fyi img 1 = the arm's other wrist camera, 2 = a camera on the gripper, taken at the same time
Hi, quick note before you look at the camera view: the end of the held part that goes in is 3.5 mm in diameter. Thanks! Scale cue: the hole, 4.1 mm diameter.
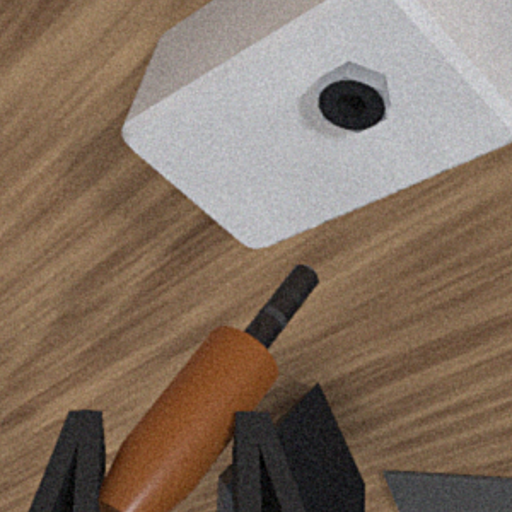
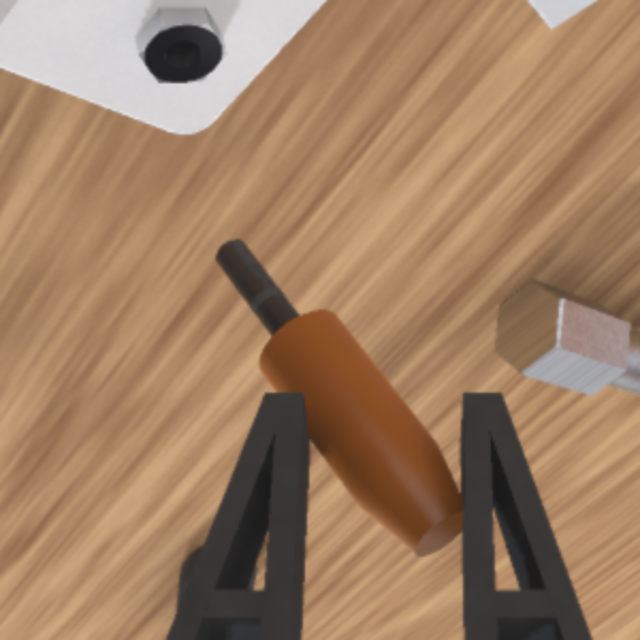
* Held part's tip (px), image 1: (308, 272)
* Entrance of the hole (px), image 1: (351, 105)
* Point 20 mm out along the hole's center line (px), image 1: (322, 218)
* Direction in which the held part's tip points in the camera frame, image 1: [0.56, -0.69, 0.46]
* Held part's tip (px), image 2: (227, 248)
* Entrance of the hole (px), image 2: (183, 54)
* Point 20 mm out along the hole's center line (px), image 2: (213, 186)
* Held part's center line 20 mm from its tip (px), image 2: (332, 388)
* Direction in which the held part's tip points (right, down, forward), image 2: [-0.56, -0.67, 0.48]
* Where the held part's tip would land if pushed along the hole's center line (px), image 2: (183, 54)
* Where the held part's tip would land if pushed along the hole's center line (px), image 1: (351, 105)
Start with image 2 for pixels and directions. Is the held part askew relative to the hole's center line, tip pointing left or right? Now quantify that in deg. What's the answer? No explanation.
19 degrees left
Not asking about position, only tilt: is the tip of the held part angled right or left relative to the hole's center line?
Left
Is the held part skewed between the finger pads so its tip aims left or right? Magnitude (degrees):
34 degrees left
